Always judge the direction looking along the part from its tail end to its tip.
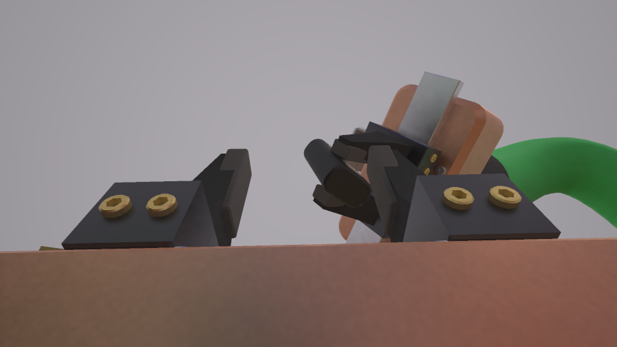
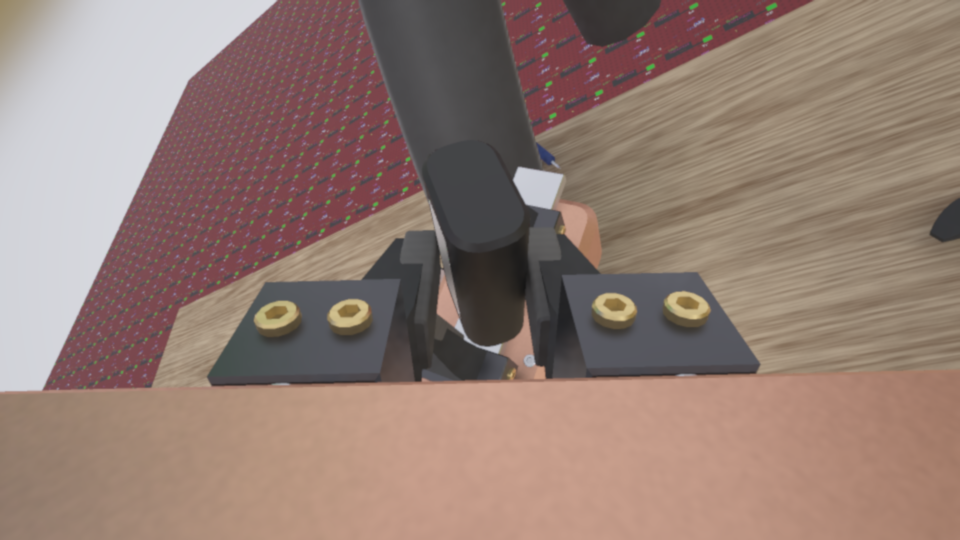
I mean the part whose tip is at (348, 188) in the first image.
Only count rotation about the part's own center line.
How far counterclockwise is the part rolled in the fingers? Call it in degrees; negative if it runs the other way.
18.3
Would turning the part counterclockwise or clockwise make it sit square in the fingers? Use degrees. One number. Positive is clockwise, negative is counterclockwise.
18.3
